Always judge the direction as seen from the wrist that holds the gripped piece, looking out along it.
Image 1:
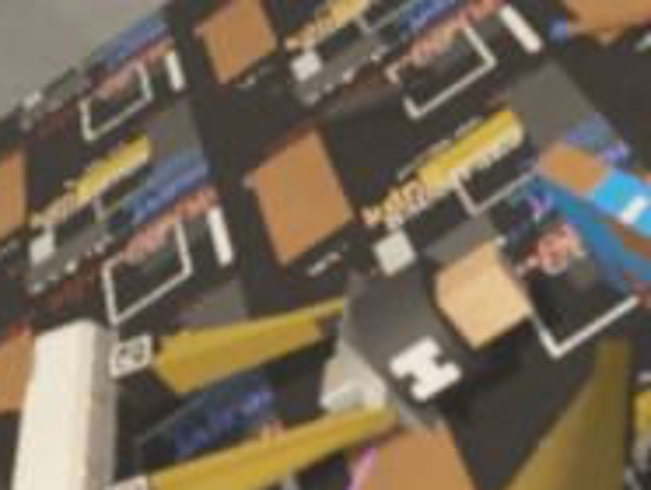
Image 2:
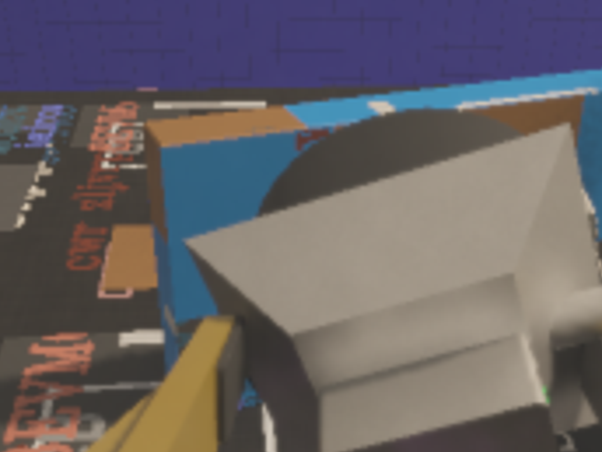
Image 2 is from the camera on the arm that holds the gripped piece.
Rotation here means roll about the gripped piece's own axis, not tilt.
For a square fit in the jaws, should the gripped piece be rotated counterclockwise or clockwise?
clockwise
